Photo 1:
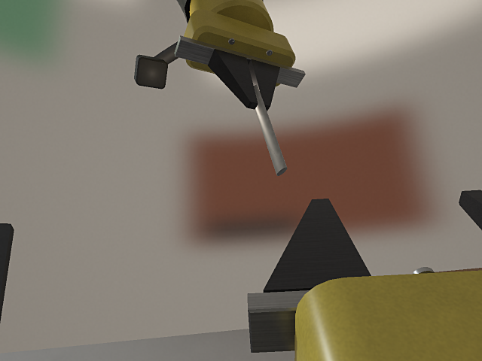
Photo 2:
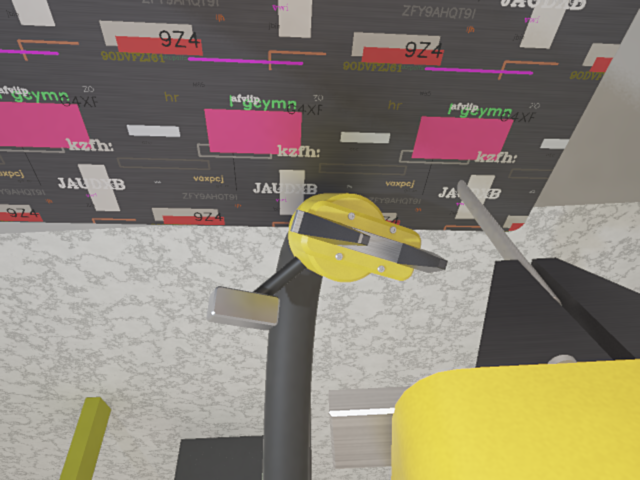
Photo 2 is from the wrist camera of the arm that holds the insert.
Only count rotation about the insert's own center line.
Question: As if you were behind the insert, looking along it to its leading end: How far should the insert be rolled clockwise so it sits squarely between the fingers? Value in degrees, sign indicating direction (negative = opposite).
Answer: 13
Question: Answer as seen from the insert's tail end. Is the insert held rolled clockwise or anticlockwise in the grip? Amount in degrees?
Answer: 13° anticlockwise
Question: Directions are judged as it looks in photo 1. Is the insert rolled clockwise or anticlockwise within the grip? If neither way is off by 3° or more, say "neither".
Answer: clockwise
